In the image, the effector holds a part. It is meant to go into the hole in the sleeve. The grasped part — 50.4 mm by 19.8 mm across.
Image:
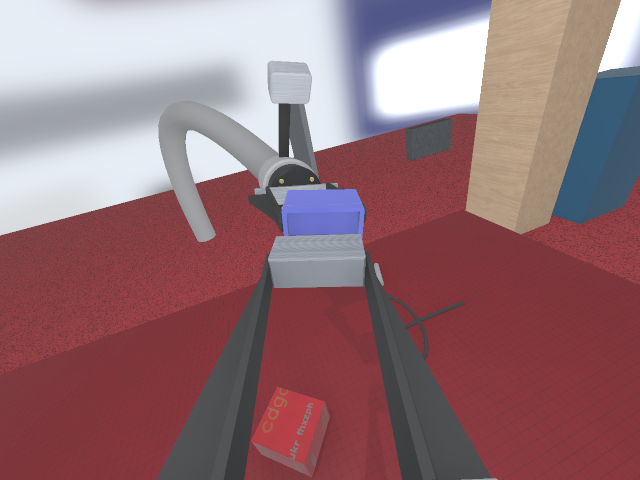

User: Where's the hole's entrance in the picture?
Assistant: (323, 225)

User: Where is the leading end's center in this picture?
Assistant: (319, 248)

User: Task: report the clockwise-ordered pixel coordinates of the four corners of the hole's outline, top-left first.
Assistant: (286, 213), (359, 211), (358, 237), (288, 238)

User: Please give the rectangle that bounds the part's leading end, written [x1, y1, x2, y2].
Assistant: [278, 234, 358, 260]

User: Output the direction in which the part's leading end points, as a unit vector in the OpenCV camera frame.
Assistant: [0.02, -0.51, 0.86]

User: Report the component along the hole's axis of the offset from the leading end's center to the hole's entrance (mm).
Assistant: 27.8 mm

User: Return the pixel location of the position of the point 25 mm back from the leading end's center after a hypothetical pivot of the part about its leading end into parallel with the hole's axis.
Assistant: (319, 273)

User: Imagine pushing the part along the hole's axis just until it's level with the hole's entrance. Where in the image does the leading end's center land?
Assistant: (318, 227)

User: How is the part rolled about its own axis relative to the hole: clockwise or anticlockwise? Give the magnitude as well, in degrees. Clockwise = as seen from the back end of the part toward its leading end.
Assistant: Anticlockwise, 2 degrees

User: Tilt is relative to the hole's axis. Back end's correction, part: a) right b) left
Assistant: a

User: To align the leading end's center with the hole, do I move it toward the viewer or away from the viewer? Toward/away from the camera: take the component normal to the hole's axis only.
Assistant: Toward

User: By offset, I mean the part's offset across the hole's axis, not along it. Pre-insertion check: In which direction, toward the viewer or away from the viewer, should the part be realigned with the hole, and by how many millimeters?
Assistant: Toward the viewer, 1.3 mm

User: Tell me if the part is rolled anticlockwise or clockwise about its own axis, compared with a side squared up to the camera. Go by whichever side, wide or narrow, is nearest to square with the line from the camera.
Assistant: Anticlockwise

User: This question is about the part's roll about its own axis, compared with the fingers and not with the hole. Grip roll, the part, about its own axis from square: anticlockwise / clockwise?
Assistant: Anticlockwise

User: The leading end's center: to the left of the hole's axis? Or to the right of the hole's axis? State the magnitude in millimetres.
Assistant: Left, 3.5 mm

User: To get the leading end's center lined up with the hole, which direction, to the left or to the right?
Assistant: Right

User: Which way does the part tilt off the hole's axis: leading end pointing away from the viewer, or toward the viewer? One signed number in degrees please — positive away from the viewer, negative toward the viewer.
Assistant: -1
